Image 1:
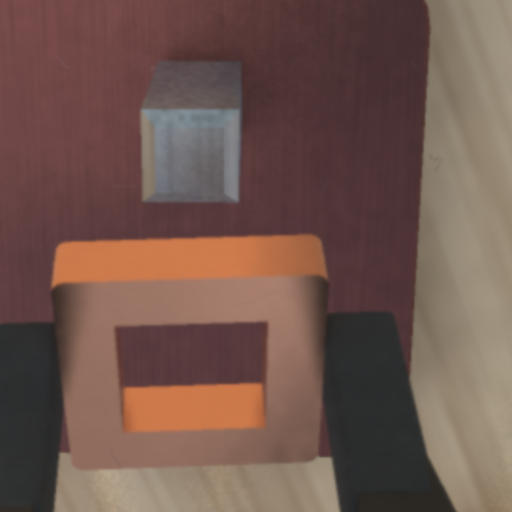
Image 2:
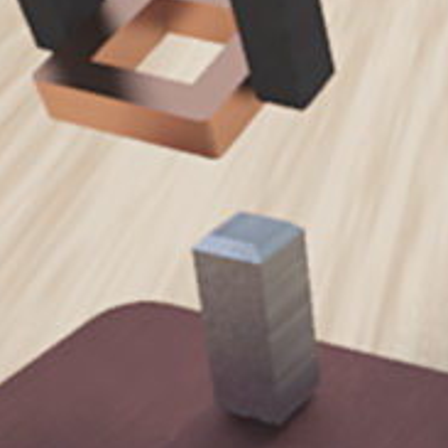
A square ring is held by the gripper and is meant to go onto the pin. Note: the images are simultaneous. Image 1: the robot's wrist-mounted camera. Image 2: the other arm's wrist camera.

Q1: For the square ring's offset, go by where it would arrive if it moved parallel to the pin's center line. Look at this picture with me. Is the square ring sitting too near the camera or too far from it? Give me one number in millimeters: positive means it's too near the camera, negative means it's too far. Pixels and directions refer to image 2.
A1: +10.5 mm
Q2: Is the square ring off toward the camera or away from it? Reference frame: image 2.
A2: toward
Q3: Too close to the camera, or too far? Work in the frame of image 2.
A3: Too close.
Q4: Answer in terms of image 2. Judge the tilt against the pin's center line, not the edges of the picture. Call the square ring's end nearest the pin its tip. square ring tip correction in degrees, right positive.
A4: -8
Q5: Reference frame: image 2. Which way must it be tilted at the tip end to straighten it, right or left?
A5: left
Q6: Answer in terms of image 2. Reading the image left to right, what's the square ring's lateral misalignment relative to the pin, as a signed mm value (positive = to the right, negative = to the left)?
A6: -6.0 mm
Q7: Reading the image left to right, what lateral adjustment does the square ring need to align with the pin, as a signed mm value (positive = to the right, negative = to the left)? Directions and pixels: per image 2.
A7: +6.0 mm
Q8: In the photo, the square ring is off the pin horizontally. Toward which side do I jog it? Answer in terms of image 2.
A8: The right side
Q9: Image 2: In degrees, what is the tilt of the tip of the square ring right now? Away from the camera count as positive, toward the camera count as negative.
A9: +16°
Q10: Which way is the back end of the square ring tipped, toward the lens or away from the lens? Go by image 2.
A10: Toward the lens
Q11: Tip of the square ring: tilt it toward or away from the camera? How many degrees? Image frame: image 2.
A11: Toward, 16°
